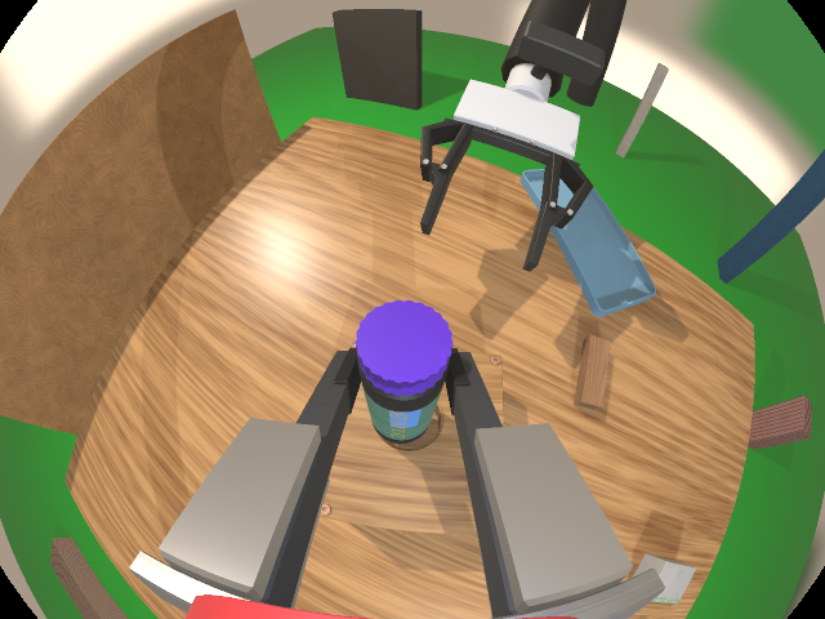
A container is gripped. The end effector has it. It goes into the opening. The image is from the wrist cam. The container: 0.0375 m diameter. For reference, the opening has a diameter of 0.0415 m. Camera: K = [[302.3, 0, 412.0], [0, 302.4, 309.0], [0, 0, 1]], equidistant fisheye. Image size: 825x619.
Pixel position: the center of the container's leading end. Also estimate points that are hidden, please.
(401, 415)
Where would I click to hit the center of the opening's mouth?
(408, 416)
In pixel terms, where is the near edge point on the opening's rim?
(410, 448)
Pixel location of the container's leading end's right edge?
(427, 414)
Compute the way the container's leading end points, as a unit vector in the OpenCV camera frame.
[-0.05, 0.61, 0.79]
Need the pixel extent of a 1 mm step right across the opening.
1.6
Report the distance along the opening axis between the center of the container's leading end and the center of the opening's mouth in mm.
Unclear at this size: roughly 0 to 11 mm. A closer look would help.
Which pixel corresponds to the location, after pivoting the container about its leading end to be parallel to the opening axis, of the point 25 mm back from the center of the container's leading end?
(399, 403)
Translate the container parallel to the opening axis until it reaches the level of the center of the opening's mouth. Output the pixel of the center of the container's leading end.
(401, 417)
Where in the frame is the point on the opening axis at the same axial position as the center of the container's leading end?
(408, 415)
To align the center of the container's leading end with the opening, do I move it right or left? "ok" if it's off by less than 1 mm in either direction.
right
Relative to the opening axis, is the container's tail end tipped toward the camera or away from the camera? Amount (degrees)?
1° away
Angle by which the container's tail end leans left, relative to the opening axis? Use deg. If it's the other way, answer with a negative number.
-2
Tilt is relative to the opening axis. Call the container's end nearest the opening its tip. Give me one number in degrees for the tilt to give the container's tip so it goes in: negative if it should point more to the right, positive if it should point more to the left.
-2°
